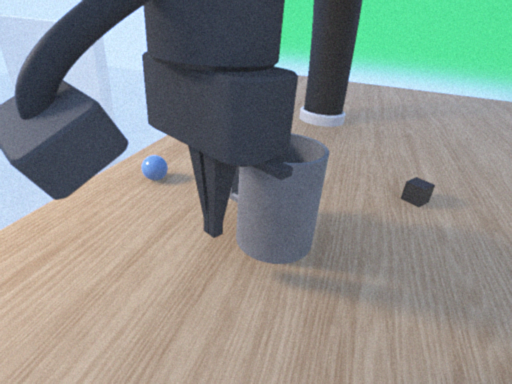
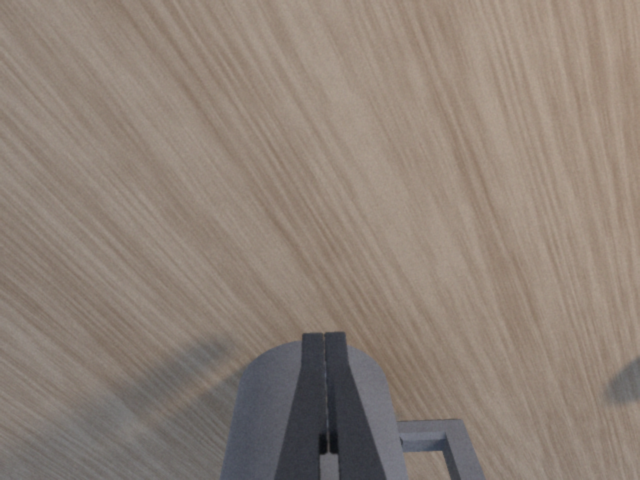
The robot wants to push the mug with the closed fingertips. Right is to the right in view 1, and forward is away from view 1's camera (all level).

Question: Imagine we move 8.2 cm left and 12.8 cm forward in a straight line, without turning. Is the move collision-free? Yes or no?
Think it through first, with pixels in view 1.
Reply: Path of the gripper's tip: (213, 232) to (152, 158)
Height above the table: 3.6 cm to 3.6 cm
Nothing is in the way.
Answer: Yes
